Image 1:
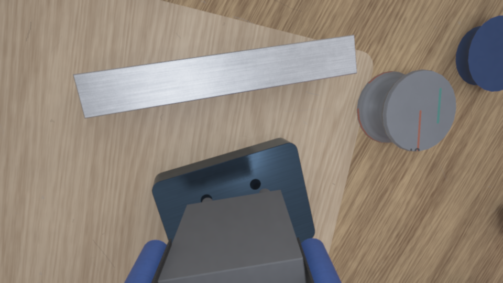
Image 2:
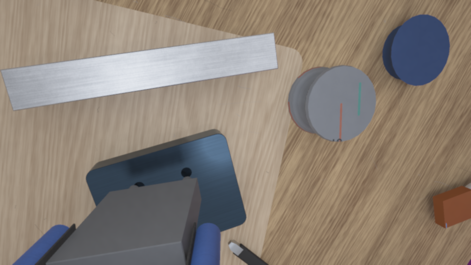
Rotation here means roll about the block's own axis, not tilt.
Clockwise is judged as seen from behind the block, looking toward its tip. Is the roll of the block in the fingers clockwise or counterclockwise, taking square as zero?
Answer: counterclockwise

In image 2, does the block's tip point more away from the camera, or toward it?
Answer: away

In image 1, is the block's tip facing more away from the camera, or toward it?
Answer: away
